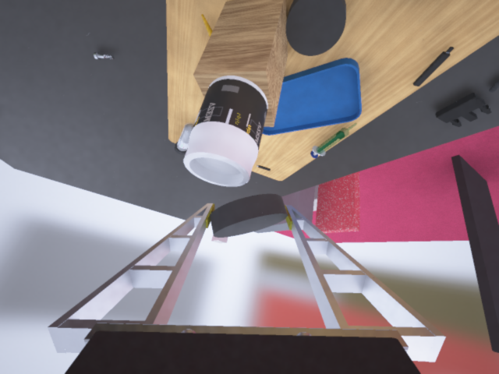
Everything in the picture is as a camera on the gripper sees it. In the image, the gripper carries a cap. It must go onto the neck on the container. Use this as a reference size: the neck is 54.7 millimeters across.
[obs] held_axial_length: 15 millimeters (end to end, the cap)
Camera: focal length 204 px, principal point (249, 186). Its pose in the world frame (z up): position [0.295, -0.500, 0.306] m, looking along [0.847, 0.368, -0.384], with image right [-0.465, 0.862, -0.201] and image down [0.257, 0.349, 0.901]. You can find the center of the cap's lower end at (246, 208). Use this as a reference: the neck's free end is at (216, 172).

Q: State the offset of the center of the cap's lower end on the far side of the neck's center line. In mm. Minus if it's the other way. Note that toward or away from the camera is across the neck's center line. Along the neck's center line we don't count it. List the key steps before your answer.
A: Leading end at (246, 208), neck at (216, 172)
Gap along the axis ≈ 21.7 mm
Pushed straight on, it lands at (251, 184)
Its miss has a component of 2.4 px away from the camera
Scale that way ≈ 0.49 px/mm
Offset = 2.4 / 0.49 = 4.9 mm
So: +4.9
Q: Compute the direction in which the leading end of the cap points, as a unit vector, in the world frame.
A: [0.18, -0.41, -0.90]
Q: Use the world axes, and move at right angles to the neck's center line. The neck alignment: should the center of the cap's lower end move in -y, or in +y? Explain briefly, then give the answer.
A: Move right ≈ -30.6 mm, along [-0.32, 0.95, 0.00]
Move away from the camera ≈ -4.9 mm, along [0.95, 0.32, 0.00]
y: -30.6 × 0.95 + -4.9 × 0.32 = -30.6 mm
So: -y
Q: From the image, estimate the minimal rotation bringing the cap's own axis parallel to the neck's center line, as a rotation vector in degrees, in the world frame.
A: [24, 11, 0]
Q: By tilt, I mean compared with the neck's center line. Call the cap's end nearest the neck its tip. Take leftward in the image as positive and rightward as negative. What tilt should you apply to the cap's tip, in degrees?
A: -26°
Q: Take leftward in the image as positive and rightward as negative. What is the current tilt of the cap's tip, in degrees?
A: 26°
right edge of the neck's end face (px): (247, 180)
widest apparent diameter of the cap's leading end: 74 px
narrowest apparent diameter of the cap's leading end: 19 px
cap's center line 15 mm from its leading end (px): (251, 226)
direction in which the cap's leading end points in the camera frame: [-0.25, -0.90, 0.35]
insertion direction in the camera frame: [0.20, -0.90, 0.38]
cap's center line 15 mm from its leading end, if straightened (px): (242, 226)
